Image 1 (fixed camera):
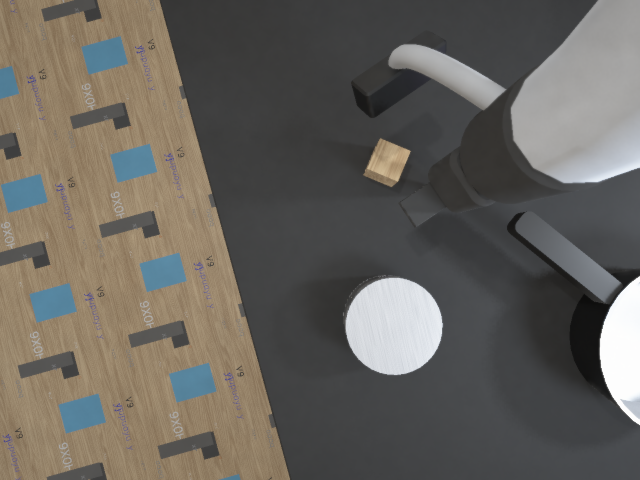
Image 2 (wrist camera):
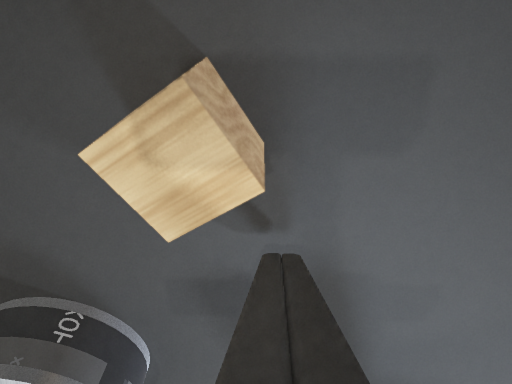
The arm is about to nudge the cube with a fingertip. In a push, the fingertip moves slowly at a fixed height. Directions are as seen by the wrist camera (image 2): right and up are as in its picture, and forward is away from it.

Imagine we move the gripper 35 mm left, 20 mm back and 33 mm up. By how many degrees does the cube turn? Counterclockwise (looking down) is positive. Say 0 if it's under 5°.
-38
